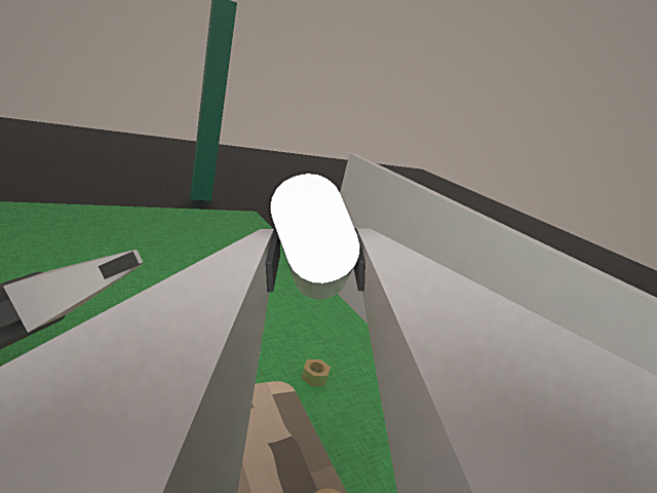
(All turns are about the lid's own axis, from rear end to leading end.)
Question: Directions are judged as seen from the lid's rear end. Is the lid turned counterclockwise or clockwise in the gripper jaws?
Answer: counterclockwise
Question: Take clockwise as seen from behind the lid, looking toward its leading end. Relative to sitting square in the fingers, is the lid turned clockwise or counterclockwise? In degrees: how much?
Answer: 20 degrees counterclockwise
